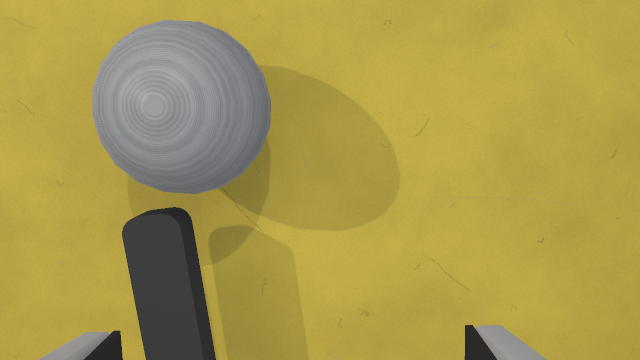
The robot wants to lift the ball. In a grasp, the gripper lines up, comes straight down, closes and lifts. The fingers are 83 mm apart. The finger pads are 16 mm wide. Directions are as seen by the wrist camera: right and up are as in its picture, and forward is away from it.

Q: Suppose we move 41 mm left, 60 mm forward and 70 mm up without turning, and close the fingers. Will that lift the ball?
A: Yes

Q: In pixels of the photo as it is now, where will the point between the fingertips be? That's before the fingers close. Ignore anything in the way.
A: [191, 109]

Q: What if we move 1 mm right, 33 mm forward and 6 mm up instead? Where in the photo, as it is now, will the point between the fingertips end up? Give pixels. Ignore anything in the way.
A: [302, 299]

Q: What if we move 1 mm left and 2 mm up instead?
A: [289, 351]

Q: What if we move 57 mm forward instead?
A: [301, 298]
